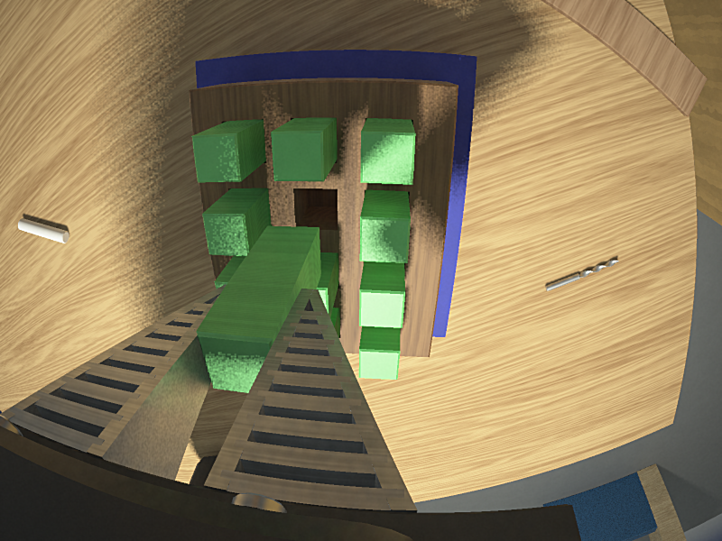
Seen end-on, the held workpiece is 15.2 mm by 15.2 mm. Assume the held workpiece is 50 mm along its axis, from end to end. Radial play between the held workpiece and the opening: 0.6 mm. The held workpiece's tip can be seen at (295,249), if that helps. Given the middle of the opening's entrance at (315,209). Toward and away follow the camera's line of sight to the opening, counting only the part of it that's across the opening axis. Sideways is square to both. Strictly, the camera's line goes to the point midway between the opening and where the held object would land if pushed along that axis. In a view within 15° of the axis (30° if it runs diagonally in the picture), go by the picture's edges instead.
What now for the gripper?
It's lined up and straight, so slide it straight in.
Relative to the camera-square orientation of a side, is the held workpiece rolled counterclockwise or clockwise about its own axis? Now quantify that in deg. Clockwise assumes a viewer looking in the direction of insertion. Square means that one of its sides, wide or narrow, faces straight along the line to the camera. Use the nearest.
Counterclockwise, 27°
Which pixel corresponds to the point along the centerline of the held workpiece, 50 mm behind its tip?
(239,366)
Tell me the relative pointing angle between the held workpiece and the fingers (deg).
0°
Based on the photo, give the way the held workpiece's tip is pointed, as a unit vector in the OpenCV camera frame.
[0.08, -0.49, 0.87]
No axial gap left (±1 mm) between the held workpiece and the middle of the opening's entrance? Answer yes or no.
No
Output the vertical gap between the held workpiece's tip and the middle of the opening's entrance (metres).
0.034 m
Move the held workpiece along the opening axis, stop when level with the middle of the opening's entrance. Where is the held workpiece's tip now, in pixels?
(315,208)
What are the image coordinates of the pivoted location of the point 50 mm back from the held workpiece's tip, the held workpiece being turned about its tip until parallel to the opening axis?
(239,366)
